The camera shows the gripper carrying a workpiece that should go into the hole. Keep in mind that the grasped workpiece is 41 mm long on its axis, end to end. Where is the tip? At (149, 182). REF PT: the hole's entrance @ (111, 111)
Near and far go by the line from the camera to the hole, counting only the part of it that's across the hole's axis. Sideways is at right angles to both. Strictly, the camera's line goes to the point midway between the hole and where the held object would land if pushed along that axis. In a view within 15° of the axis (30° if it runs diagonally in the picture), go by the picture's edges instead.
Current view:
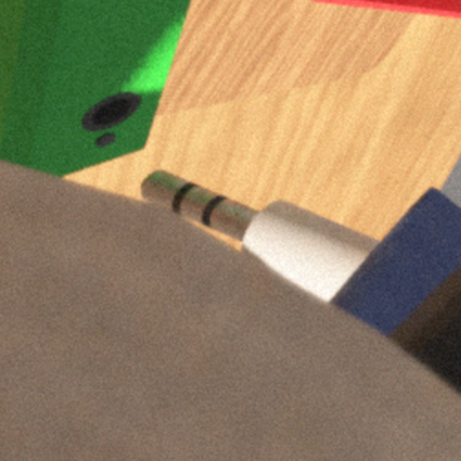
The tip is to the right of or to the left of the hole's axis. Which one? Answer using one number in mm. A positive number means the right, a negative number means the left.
-1
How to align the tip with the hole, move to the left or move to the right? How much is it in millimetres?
1 mm right
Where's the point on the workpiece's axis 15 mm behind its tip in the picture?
(276, 237)
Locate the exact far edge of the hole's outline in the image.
(117, 119)
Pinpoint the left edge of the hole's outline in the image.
(92, 122)
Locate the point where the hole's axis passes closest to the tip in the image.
(162, 174)
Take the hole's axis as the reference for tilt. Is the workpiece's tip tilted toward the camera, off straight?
No.
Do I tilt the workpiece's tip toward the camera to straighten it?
Yes.
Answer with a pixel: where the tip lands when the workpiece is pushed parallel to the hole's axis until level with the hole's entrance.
(99, 120)
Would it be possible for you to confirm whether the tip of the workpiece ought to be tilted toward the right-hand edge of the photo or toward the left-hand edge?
It ought to be tilted toward the right-hand edge.
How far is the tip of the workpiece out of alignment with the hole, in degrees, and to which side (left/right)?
23 degrees, left
